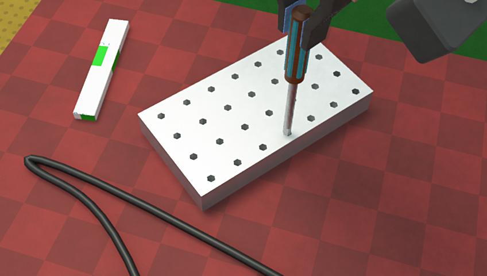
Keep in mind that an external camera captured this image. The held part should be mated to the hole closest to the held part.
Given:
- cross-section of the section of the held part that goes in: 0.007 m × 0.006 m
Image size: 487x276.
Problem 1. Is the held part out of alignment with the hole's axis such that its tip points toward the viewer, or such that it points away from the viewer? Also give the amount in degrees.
0 degrees
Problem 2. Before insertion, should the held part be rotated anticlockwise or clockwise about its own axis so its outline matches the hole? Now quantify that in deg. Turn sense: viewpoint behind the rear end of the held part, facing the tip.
Unclear from this view: somewhere between 27 degrees clockwise and 7 degrees anticlockwise. I'd look again from closer, or from another side.
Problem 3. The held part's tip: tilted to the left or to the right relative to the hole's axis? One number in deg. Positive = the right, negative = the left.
0
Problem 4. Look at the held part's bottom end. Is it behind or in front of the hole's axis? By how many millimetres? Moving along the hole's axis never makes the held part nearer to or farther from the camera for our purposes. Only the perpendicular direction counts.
in front, 0.5 mm
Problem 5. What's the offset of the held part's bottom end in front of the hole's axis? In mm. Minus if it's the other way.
0.5
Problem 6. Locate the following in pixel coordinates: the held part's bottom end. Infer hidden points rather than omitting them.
(286, 132)
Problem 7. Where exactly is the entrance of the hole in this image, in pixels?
(287, 132)
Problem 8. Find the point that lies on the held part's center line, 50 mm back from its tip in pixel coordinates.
(291, 94)
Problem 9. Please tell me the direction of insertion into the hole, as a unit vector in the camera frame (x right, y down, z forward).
[-0.02, 0.57, 0.82]
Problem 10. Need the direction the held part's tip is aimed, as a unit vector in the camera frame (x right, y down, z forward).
[-0.02, 0.57, 0.82]
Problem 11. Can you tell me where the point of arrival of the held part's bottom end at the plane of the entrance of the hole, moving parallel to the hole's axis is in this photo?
(286, 132)
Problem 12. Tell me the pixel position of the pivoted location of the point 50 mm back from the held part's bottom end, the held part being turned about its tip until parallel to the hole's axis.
(291, 94)
